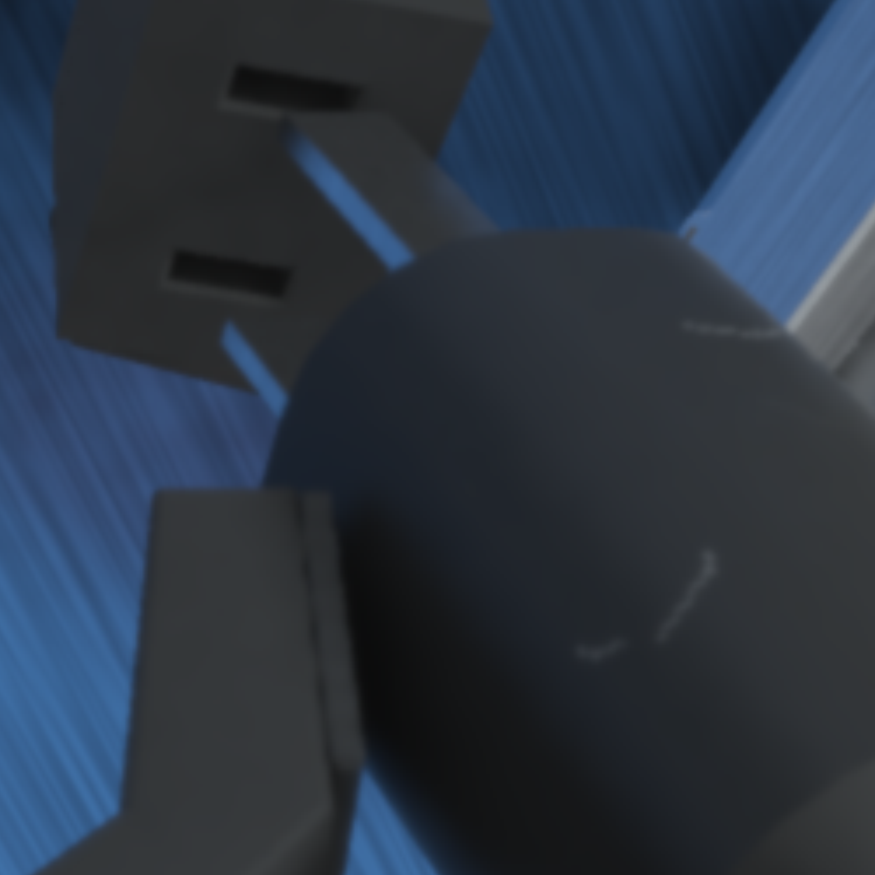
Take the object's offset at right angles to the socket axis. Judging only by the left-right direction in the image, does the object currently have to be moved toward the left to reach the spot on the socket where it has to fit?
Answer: Yes
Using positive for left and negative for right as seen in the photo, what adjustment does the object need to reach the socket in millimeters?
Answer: +1.9 mm
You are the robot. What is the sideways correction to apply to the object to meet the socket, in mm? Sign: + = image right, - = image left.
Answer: -1.9 mm
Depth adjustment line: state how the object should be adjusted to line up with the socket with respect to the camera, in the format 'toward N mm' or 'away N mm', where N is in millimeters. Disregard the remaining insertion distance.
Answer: toward 0.6 mm
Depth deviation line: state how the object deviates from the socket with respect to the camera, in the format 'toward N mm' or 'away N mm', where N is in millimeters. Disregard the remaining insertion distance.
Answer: away 0.6 mm
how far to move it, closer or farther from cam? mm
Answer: closer, 0.6 mm
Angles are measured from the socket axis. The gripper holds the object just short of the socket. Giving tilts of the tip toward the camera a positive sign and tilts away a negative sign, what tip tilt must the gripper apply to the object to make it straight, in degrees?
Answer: +2.5°
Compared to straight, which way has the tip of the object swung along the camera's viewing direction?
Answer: Away from the camera
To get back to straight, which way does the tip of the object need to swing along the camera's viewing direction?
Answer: Toward the camera
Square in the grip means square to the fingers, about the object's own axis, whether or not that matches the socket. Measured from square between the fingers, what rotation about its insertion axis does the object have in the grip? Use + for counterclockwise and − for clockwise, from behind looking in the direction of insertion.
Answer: -11.3°
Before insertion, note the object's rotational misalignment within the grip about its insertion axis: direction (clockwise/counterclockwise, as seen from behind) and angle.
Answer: Clockwise, 11.3°
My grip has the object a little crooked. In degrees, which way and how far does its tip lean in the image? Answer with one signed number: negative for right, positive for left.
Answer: 21.1°
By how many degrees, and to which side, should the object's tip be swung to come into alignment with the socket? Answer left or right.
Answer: 21.1 degrees, right
